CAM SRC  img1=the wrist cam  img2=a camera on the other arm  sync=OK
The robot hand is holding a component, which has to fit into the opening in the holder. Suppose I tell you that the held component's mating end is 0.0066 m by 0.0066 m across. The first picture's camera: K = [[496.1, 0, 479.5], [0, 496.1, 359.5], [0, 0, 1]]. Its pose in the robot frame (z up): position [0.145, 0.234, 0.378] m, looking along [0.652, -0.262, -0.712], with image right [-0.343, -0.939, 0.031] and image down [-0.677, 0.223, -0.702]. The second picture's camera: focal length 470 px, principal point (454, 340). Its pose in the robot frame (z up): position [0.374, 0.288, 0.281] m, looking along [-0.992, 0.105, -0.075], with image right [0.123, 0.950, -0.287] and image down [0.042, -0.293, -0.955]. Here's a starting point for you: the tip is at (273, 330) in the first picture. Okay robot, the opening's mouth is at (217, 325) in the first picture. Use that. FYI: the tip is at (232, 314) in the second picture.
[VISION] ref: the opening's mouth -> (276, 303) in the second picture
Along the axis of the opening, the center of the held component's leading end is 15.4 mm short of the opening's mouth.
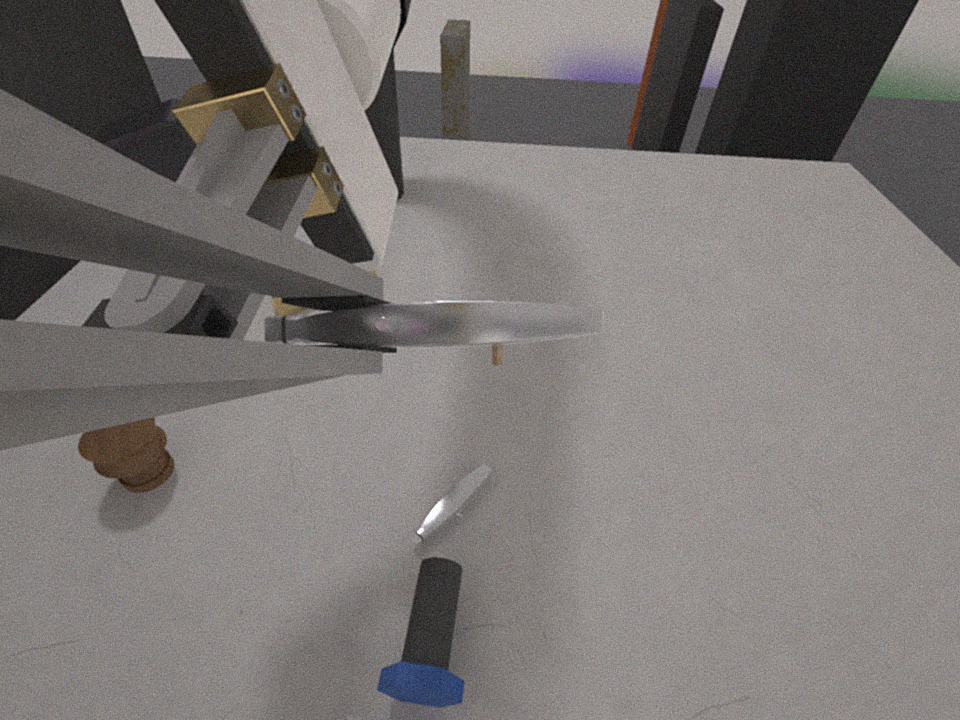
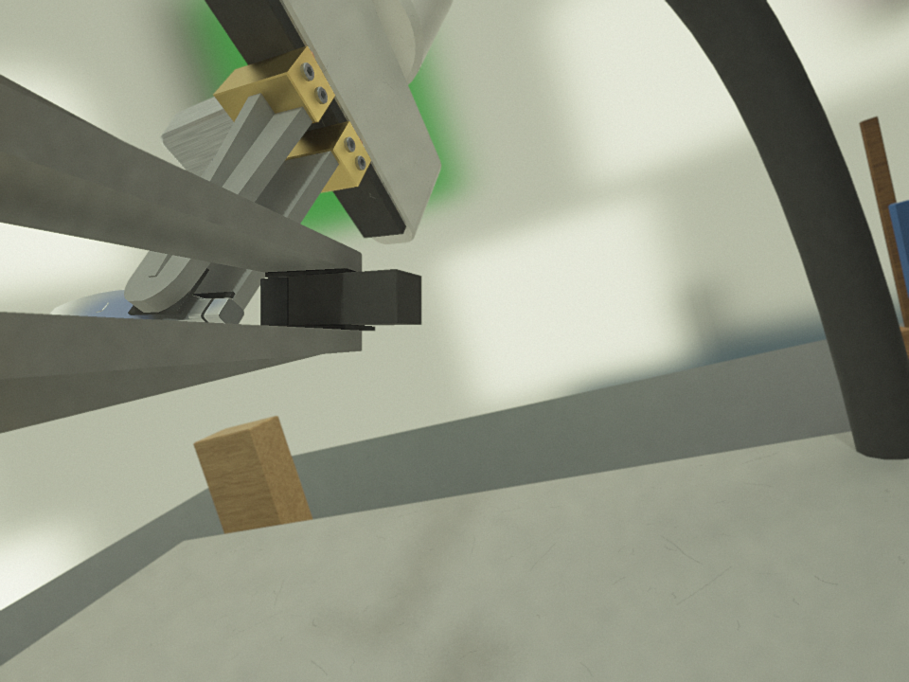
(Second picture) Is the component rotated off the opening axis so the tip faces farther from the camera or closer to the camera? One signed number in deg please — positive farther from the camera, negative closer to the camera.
0.9
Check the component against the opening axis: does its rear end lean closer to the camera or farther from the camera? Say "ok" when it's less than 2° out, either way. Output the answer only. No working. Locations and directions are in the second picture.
ok
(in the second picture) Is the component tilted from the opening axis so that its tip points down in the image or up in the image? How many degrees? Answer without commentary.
Down, 0.2°
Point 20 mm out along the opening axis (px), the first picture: (284, 324)
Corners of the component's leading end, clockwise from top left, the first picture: (263, 316), (282, 317), (282, 344), (264, 343)
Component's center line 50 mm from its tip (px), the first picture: (468, 324)
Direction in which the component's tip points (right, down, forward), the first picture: [-0.96, 0.01, 0.28]
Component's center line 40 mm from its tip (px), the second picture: (131, 317)
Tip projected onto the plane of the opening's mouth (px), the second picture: (277, 312)
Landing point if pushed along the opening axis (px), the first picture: (222, 331)
